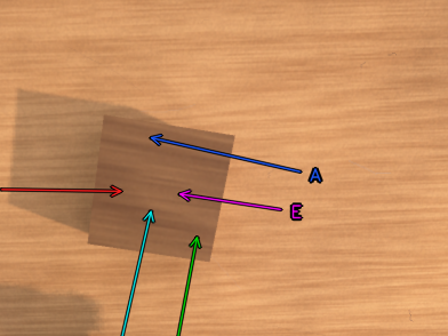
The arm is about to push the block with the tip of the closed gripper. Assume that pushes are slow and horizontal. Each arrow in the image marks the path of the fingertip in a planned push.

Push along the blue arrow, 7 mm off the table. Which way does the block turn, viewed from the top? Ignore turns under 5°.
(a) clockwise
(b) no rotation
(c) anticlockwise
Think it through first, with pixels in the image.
The push goes from (300, 171) to (151, 137).
In the image, it goes mostly left.
The center of mass is at (156, 191).
The push's line passes above the center of mass.
Pushing left, above the center of mass, turns it counterclockwise.
Answer: c
